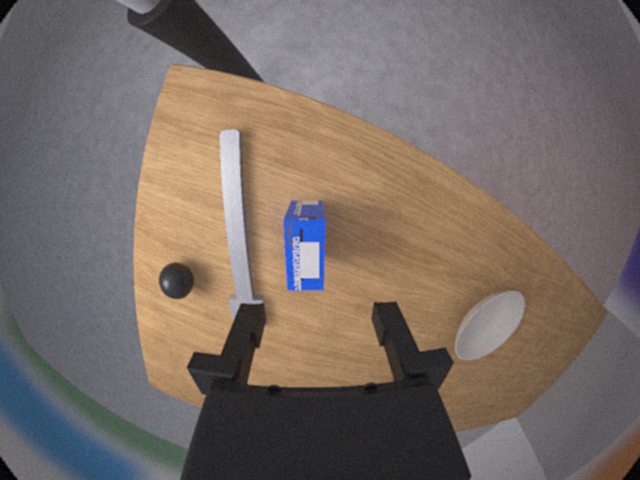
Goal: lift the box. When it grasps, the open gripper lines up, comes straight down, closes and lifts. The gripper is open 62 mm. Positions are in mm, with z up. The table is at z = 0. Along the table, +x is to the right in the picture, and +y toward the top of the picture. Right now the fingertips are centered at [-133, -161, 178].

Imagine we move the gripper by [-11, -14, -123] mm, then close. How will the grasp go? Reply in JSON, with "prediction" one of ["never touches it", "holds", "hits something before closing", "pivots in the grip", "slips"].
{"prediction": "holds"}
